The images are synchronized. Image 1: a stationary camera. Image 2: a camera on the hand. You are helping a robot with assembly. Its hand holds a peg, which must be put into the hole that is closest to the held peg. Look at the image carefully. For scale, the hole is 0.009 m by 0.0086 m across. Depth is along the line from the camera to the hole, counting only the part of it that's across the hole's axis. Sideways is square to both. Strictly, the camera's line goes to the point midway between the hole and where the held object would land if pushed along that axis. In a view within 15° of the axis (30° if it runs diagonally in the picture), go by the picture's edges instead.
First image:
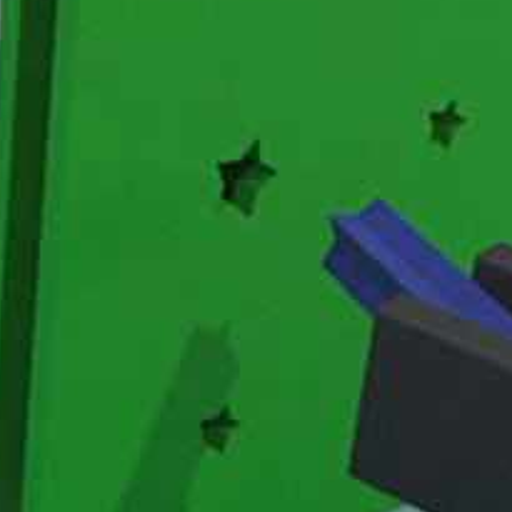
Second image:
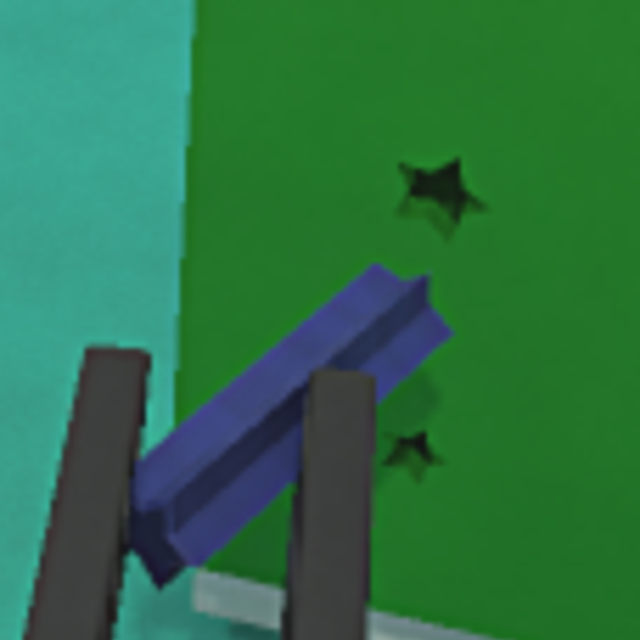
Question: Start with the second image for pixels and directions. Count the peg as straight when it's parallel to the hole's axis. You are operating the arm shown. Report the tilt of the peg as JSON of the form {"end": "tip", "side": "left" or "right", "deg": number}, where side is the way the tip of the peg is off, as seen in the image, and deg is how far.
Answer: {"end": "tip", "side": "right", "deg": 20}
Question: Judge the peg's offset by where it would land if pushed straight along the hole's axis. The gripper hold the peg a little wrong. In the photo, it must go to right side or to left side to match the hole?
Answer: Left side
